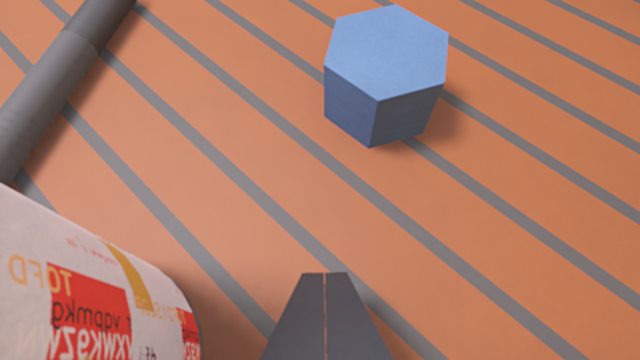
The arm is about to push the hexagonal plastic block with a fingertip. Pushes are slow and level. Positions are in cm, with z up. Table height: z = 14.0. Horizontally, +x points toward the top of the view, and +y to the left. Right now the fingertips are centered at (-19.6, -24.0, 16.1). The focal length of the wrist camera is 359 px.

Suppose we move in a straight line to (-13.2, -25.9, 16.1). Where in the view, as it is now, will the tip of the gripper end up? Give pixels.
(374, 97)

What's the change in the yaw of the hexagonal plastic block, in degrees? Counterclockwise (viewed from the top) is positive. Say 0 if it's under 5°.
0
